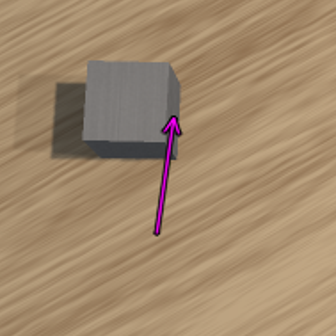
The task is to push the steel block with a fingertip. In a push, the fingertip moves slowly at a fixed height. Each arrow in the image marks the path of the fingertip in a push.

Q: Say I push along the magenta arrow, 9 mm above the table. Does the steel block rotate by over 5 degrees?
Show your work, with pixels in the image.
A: The push goes from [156, 233] to [173, 118].
In the image, it goes mostly up.
The center of mass is at [133, 111].
The push's line passes right of the center of mass.
Pushing up, right of the center of mass, turns it counterclockwise.
Answer: Yes.
